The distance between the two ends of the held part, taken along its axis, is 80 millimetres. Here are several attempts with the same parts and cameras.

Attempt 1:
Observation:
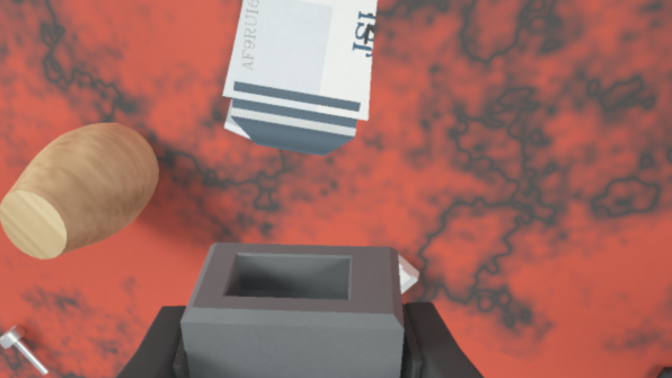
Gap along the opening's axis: 27.7 mm

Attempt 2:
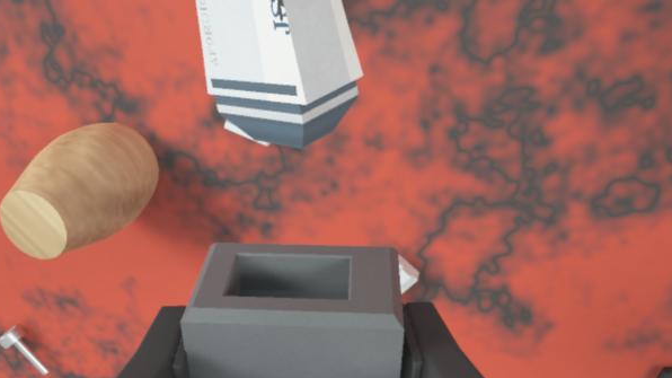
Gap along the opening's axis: 30.7 mm

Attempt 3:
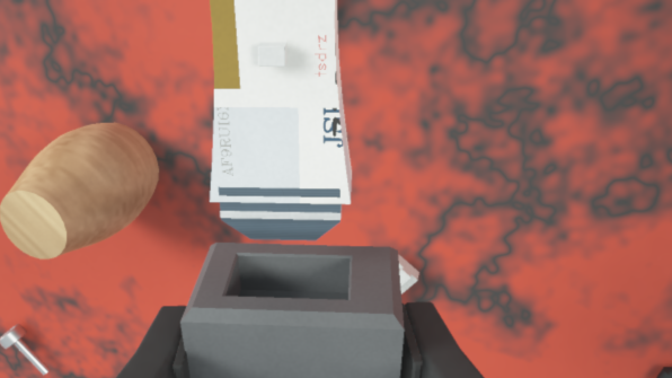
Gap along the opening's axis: 10.9 mm

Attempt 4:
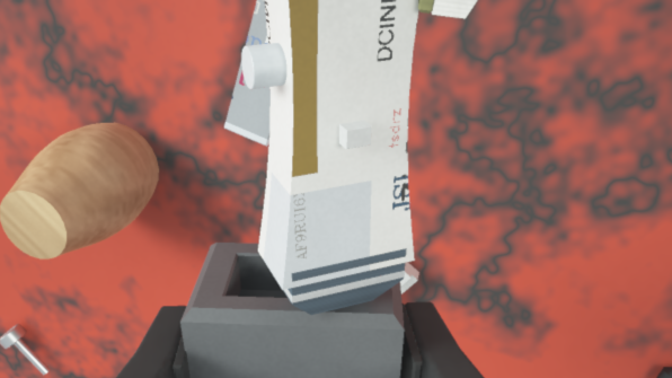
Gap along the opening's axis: 0.7 mm

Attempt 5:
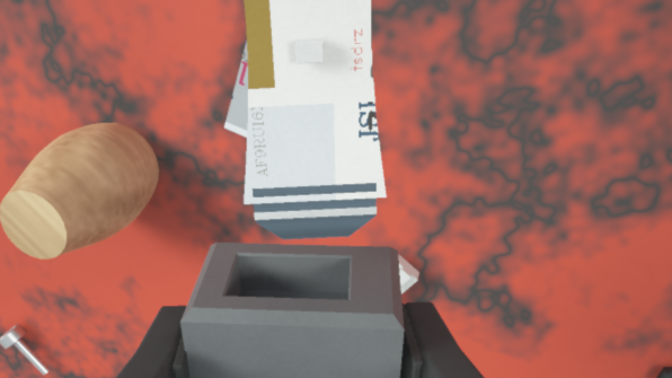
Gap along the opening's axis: 11.6 mm

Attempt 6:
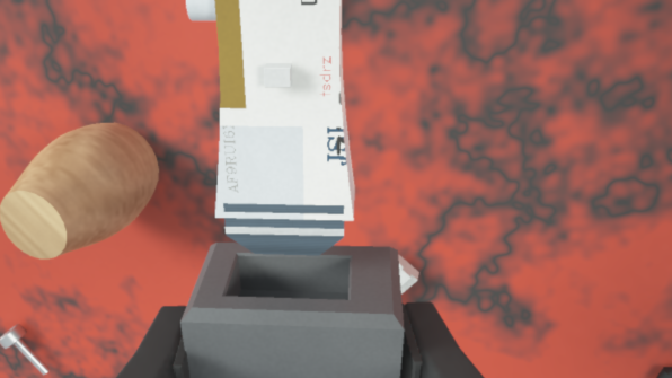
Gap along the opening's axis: 7.5 mm

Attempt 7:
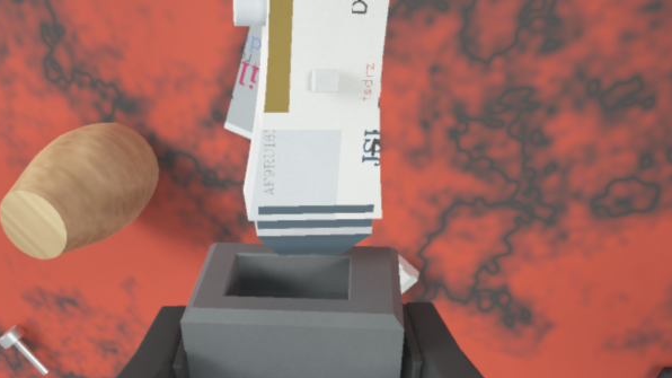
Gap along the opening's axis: 5.5 mm

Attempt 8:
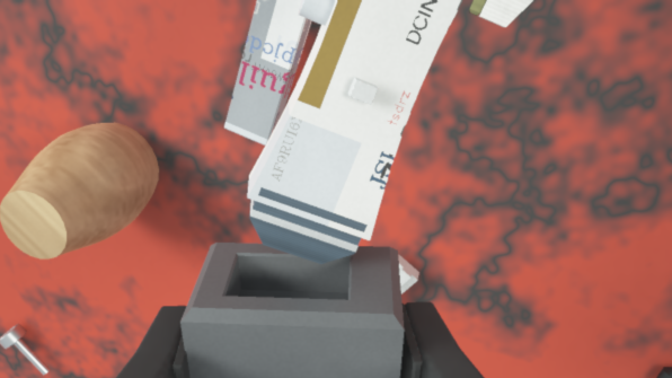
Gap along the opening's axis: 4.1 mm
